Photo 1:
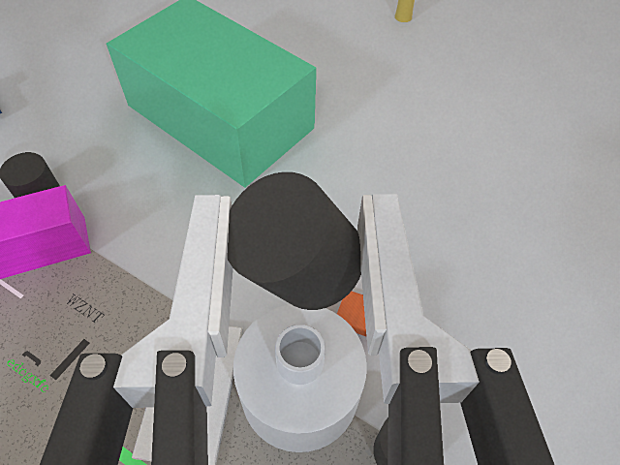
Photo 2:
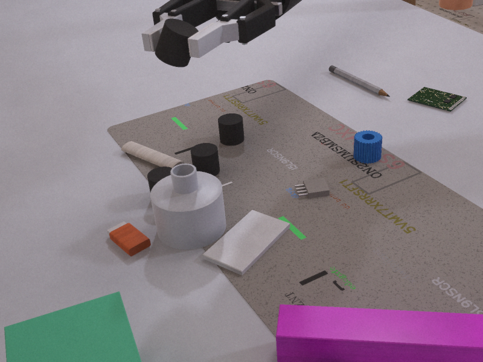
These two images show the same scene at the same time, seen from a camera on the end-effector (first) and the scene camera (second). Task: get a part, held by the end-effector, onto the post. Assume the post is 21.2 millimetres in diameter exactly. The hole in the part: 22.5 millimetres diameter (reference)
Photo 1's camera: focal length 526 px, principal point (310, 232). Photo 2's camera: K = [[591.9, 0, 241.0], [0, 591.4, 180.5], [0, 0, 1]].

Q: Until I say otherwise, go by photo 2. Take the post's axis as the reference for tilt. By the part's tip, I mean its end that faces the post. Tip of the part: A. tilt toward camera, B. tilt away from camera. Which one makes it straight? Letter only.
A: A
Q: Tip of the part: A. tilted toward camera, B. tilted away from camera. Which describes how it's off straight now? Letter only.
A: B
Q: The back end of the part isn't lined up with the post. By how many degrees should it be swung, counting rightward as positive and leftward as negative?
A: -25°
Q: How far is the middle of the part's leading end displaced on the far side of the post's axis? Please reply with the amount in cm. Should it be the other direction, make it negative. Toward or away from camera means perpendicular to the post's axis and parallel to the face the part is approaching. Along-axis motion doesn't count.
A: +1.21
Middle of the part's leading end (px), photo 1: (317, 260)
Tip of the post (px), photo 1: (300, 347)
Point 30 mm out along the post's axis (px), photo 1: (300, 317)
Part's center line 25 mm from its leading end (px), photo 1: (274, 225)
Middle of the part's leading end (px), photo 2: (171, 57)
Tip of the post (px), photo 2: (183, 170)
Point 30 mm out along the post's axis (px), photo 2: (178, 137)
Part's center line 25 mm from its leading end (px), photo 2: (182, 28)
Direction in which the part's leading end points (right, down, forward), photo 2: [-0.37, 0.75, 0.55]
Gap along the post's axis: 9.14 cm
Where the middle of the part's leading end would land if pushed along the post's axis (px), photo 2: (186, 162)
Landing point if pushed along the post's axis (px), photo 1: (310, 375)
